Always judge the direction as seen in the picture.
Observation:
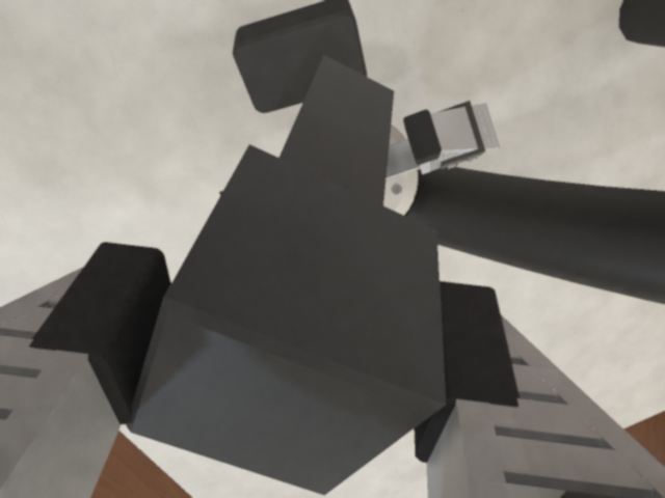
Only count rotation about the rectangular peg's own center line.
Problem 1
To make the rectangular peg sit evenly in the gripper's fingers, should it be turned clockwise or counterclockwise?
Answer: Counterclockwise
